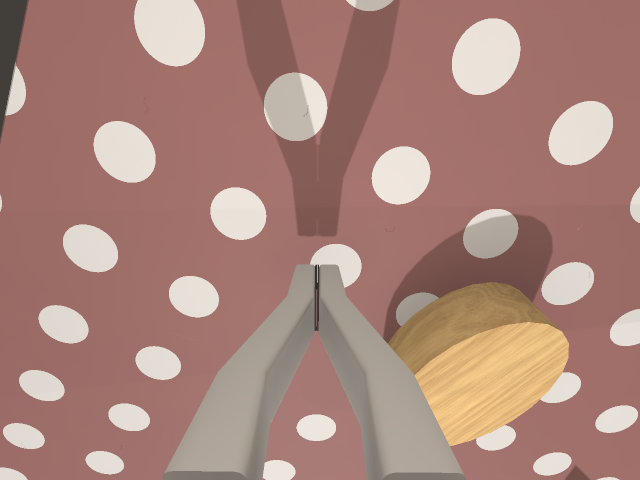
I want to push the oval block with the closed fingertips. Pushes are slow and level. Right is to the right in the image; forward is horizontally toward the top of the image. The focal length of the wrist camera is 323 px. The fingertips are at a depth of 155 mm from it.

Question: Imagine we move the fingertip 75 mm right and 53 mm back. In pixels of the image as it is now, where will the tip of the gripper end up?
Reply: (454, 366)

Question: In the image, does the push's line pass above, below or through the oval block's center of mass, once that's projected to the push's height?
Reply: Through it

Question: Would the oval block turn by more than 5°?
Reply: No.

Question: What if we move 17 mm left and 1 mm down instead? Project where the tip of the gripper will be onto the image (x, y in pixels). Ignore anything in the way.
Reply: (282, 283)
